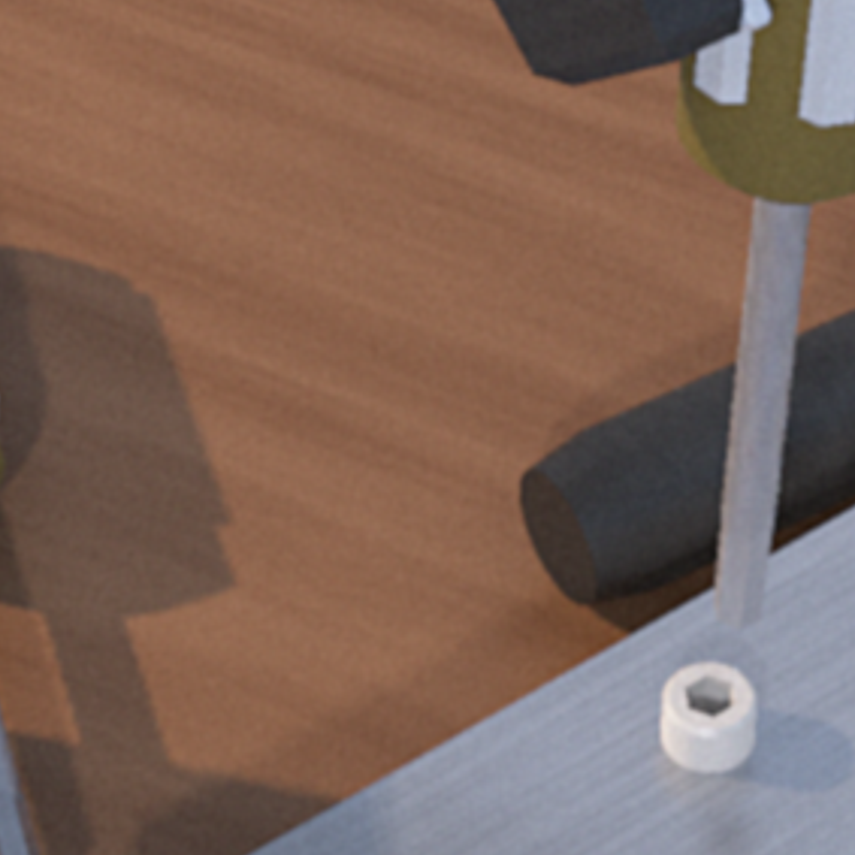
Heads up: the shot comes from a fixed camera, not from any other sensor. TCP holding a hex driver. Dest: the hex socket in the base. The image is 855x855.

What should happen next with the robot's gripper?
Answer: Tilt the hex driver's upper end 2° to the left, pivoting on its leading end. Shift the hex driver 1.6 mm to the left and 1.1 mm nearer to the camera. Then slide it straight in.
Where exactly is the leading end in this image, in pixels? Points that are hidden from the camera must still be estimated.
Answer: x=737, y=612
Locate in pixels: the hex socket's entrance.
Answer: x=710, y=695
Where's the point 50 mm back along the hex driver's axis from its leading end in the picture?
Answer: x=796, y=84
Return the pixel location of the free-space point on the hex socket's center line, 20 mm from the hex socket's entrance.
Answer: x=719, y=509
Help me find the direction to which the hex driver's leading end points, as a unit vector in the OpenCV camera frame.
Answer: [-0.08, 0.78, 0.62]
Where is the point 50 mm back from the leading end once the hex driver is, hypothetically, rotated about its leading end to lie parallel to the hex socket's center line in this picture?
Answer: x=766, y=85
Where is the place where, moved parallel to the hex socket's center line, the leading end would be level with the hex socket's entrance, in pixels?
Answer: x=733, y=685
